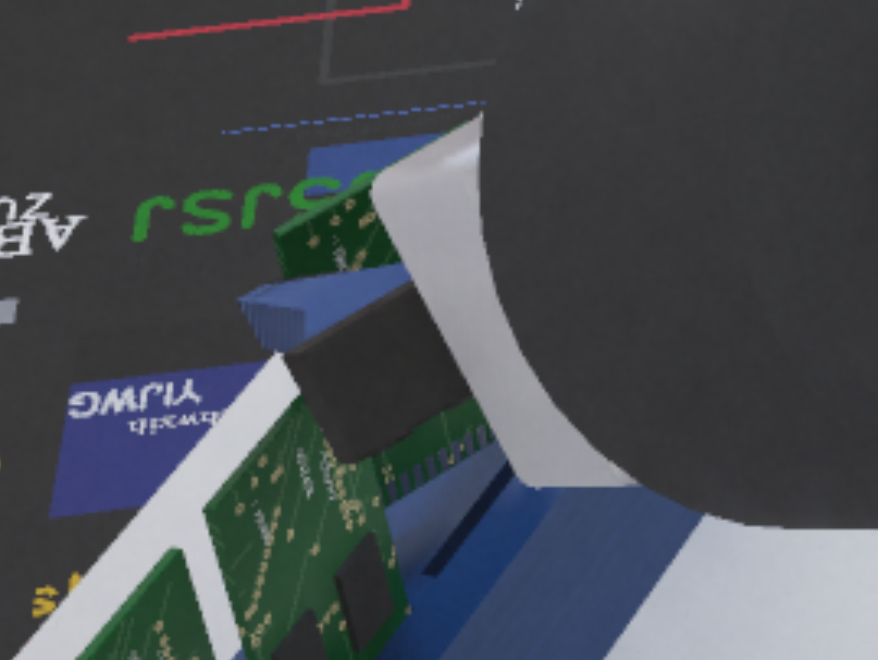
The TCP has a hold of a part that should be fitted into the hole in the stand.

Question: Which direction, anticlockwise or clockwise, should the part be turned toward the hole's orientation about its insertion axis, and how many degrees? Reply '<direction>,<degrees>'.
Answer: anticlockwise,24.2
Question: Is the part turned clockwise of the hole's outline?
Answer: Yes.
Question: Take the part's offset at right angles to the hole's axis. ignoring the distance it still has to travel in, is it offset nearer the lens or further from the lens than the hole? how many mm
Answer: further from the lens, 1.6 mm
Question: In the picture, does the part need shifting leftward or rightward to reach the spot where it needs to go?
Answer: It needs shifting rightward.
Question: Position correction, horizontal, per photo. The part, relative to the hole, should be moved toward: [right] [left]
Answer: Right
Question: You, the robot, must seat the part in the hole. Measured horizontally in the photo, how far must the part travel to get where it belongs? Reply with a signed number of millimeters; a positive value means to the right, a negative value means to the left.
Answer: +4.6 mm
